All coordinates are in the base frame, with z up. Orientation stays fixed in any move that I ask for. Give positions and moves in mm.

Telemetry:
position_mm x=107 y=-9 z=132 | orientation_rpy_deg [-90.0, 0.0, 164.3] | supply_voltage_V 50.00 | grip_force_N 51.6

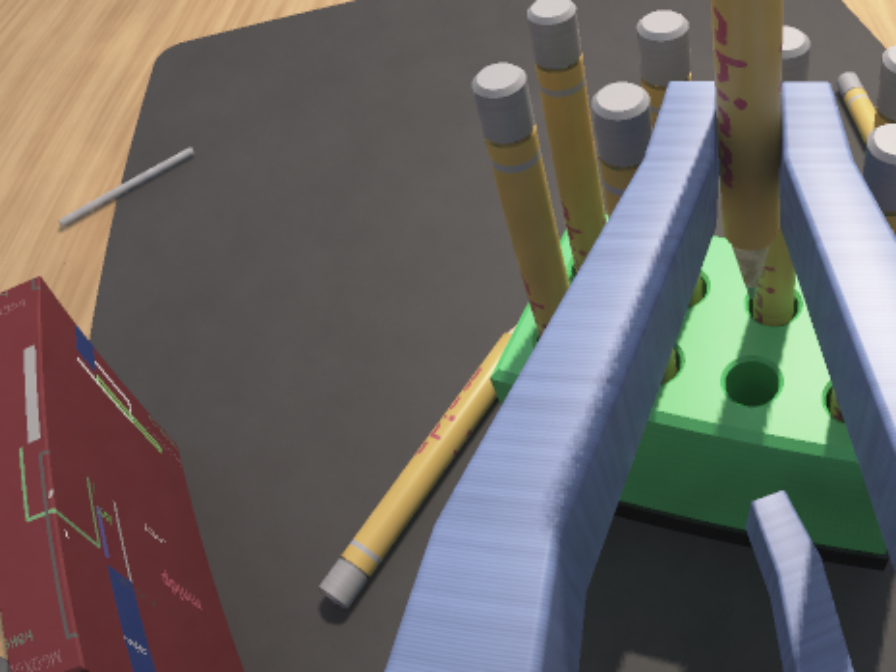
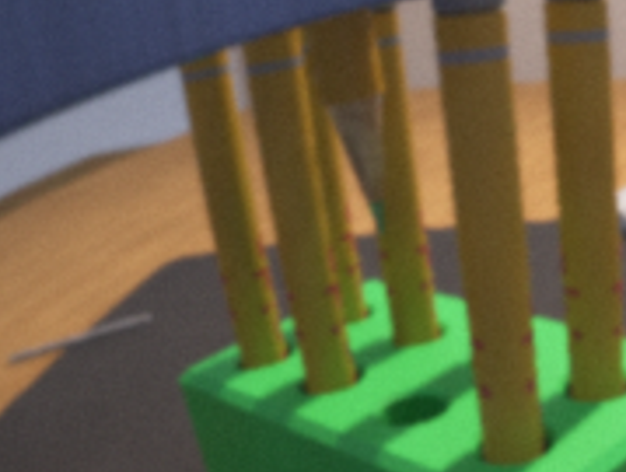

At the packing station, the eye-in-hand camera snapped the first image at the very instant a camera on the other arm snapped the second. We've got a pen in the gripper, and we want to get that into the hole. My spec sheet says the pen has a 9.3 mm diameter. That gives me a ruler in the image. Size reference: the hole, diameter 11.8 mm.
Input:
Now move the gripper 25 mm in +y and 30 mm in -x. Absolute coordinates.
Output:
x=77 y=16 z=132
